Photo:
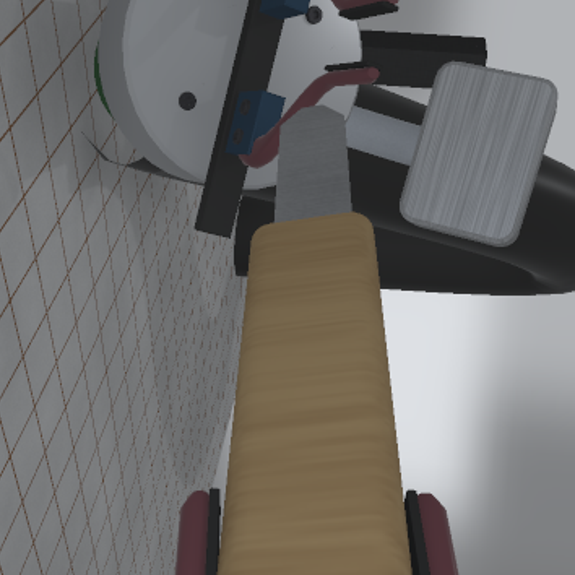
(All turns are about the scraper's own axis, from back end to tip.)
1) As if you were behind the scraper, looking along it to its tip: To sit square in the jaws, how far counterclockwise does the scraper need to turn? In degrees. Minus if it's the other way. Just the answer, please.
-11.7
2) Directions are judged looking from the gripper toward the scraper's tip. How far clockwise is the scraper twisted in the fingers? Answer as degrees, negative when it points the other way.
-11.7
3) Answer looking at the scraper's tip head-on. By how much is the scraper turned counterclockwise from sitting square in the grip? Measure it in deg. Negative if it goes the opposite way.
-11.7
